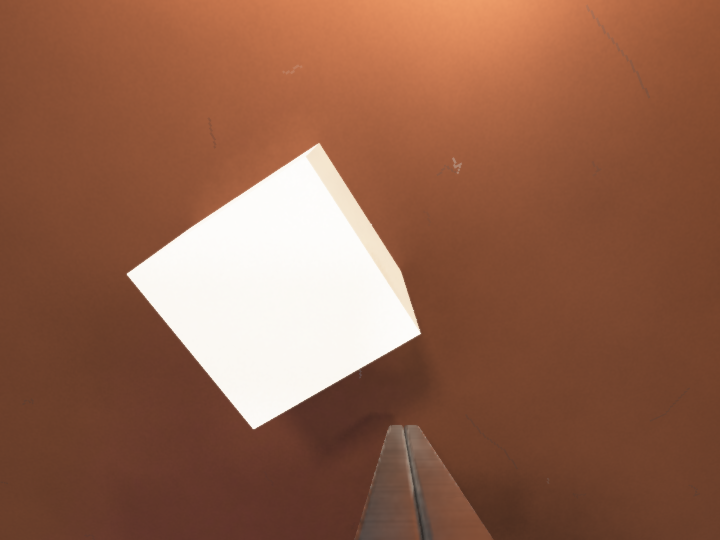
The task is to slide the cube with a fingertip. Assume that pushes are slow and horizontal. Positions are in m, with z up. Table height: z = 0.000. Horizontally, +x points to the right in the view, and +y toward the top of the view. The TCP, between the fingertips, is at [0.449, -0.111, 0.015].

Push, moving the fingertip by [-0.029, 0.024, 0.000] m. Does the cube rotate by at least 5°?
Yes

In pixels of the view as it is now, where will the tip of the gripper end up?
[270, 337]
